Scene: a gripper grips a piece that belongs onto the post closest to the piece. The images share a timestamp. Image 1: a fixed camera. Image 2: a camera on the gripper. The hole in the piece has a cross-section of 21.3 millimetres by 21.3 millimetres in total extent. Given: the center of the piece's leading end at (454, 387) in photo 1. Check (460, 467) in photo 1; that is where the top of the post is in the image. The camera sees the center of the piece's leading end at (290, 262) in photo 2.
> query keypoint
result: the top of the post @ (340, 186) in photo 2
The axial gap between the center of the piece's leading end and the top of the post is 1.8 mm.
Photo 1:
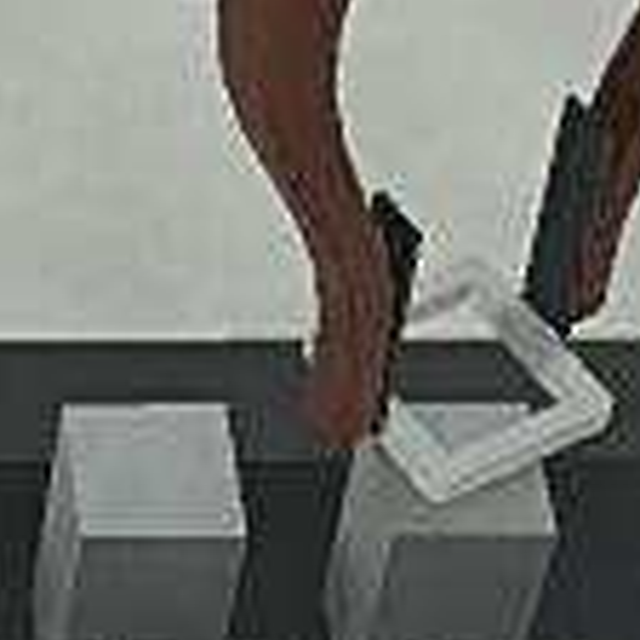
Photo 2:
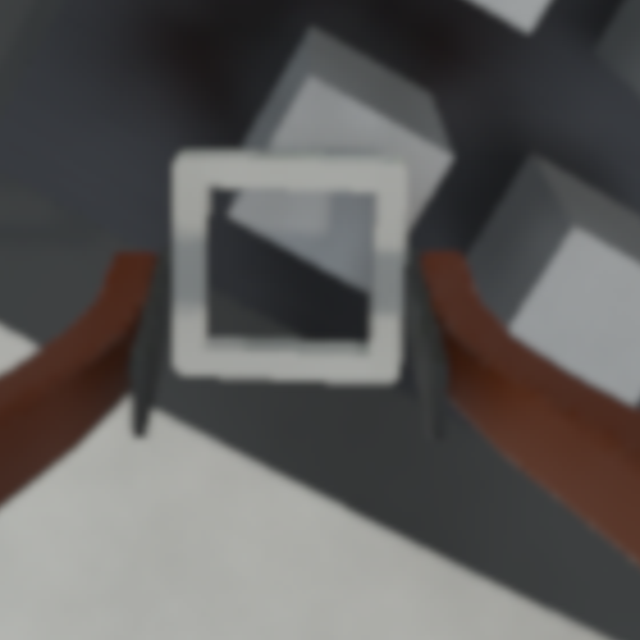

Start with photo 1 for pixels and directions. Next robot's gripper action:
Swing the piece's back end 2 degrees left, pivoting on its leading end. Turn it 28 degrees clockwise, as seen from its back end. Move the piece 3 mm right and 11 mm closer to the camera. Then slide it straight on.
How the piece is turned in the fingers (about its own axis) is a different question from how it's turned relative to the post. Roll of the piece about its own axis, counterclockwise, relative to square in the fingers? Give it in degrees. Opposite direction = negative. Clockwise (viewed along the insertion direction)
-1
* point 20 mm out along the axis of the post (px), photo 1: (486, 365)
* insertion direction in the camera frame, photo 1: [-0.03, 0.73, 0.69]
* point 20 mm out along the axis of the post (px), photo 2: (342, 231)
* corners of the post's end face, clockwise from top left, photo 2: (309, 75), (452, 157), (369, 292), (228, 215)
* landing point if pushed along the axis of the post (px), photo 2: (290, 257)
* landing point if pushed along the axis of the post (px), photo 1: (451, 396)
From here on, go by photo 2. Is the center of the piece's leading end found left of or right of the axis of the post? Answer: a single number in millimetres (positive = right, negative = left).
-6
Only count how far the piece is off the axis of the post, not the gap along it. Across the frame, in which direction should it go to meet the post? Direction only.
right
